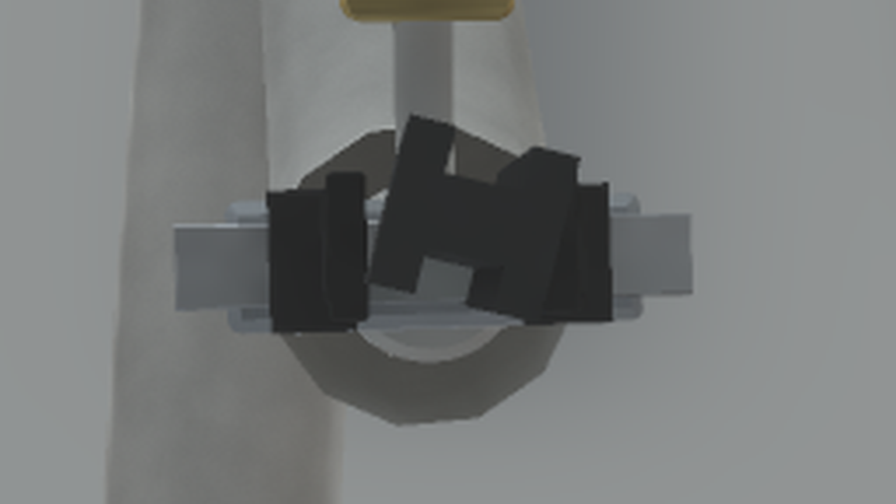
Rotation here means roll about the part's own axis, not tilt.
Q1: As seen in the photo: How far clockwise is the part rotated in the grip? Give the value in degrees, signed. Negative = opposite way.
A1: 16
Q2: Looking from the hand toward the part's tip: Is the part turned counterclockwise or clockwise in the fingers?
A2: counterclockwise
